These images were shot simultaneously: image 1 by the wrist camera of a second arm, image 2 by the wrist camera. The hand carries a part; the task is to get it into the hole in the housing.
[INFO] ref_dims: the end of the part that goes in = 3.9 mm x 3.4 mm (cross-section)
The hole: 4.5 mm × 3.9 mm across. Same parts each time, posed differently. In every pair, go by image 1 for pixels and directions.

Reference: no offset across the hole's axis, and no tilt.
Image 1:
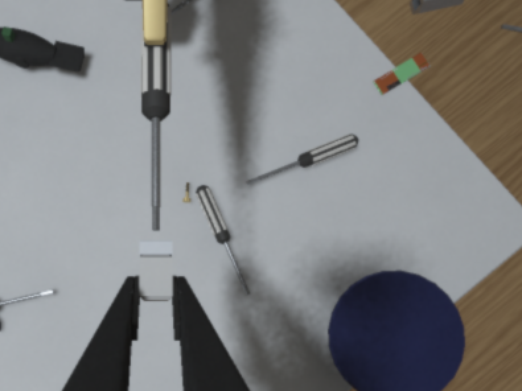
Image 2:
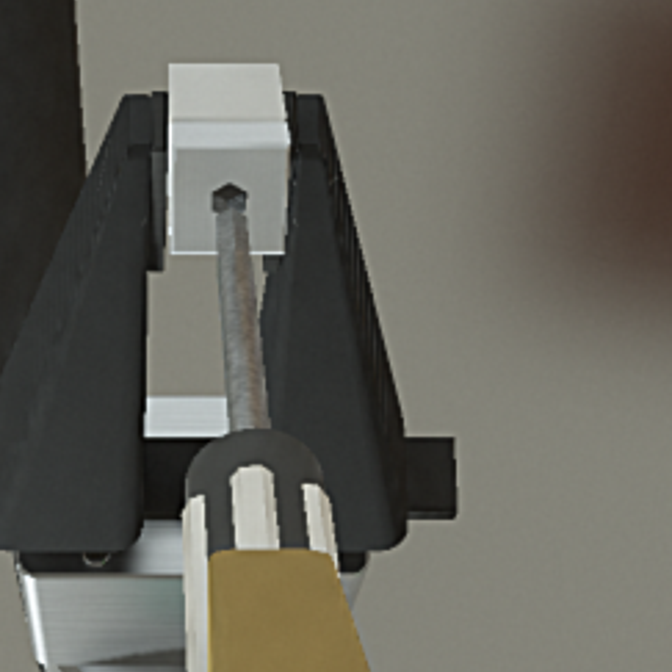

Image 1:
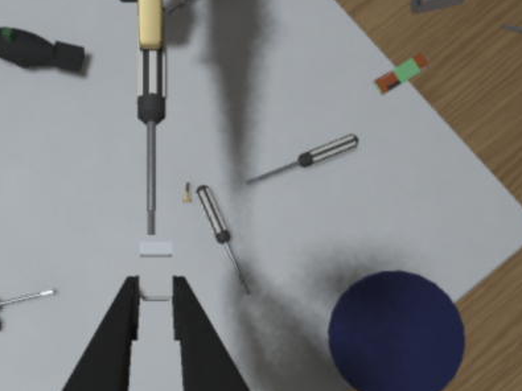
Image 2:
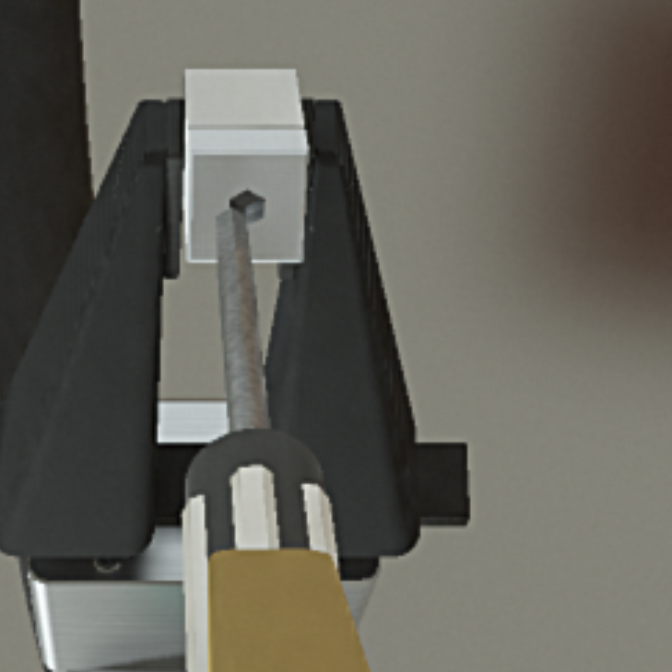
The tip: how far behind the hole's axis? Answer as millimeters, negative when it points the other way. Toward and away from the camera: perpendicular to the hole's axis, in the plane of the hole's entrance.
0
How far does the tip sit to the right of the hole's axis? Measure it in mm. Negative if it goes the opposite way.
-2
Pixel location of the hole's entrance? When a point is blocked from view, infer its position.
(155, 243)
